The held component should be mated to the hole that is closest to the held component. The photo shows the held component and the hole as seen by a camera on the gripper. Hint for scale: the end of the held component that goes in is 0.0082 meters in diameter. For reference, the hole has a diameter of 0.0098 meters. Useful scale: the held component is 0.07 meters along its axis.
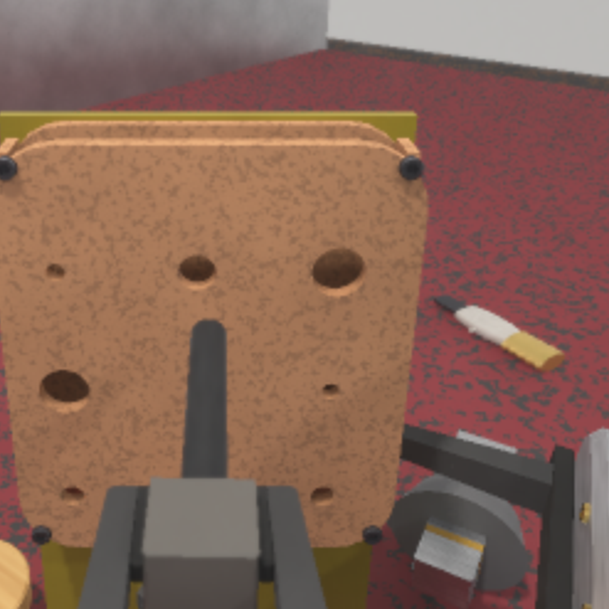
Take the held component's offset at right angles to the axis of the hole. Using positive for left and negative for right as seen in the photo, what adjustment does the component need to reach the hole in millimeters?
+2.7 mm
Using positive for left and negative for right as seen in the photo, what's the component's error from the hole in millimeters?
-2.7 mm
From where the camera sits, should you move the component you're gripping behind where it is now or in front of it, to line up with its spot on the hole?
In front
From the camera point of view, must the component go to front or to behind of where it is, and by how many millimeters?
To front, 5.4 mm
